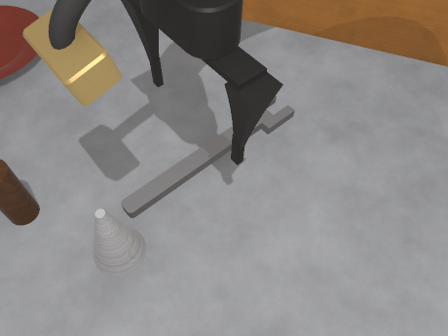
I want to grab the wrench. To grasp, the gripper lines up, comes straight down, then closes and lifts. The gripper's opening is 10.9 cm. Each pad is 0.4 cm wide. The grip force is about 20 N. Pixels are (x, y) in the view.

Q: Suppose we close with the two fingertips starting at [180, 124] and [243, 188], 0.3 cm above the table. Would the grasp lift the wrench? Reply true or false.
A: true
